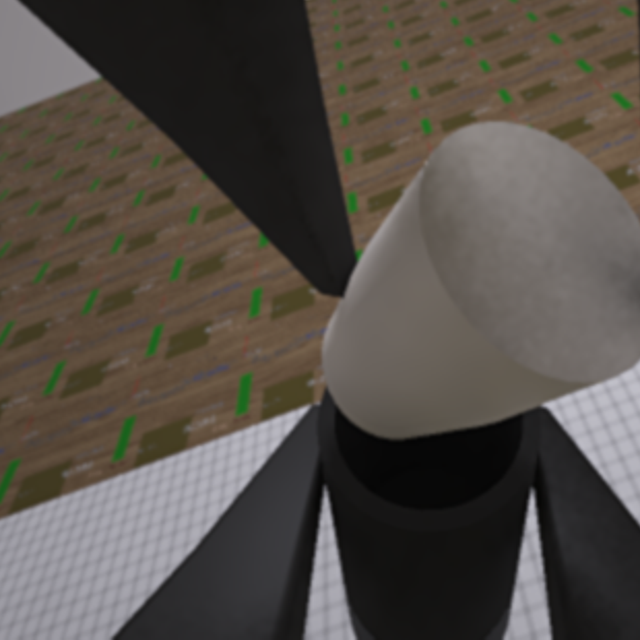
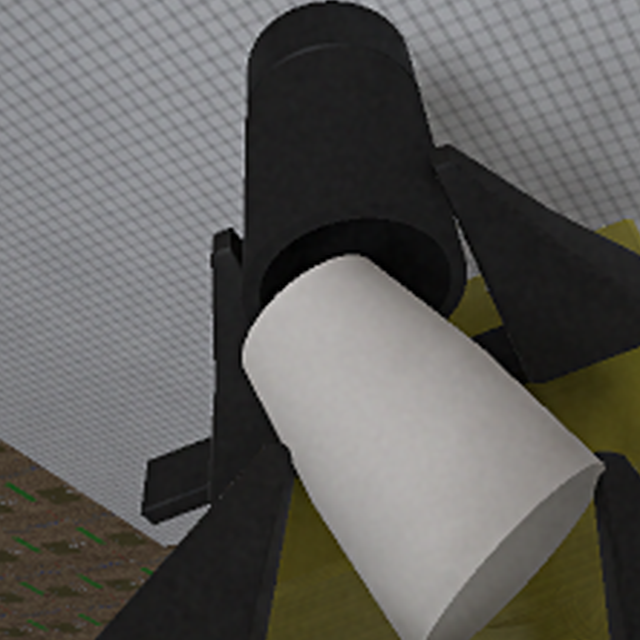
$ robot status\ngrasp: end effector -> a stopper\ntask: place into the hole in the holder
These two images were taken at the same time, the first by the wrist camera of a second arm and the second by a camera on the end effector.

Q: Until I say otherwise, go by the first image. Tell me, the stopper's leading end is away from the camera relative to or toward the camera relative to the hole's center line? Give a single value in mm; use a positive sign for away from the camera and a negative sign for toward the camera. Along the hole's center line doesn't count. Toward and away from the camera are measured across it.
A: 5.2
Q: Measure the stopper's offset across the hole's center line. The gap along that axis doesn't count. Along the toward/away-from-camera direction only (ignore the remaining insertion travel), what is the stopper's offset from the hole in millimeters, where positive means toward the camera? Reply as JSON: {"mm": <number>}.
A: {"mm": -5.2}
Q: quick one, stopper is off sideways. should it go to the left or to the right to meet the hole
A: to the right
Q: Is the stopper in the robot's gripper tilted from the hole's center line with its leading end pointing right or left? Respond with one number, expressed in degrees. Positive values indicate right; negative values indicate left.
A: -25
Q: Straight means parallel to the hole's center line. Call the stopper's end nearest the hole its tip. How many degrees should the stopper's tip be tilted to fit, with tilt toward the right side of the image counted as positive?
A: 25°
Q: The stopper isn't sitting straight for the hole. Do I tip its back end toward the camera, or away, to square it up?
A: Away
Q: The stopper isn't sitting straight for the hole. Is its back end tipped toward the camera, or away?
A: Toward
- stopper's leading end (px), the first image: (392, 358)
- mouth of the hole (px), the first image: (428, 411)
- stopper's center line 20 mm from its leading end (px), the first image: (448, 314)
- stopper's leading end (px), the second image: (312, 318)
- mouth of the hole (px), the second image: (357, 289)
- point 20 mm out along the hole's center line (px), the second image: (371, 396)
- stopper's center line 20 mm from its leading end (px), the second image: (395, 416)
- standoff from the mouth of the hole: 6.8 mm
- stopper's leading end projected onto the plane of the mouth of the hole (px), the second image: (310, 284)
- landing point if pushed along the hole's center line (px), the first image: (393, 385)
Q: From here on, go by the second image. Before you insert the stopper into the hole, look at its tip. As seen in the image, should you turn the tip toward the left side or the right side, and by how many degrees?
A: The right side, 30 degrees
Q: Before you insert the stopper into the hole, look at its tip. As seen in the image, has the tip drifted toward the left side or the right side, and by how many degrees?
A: The left side, 30 degrees
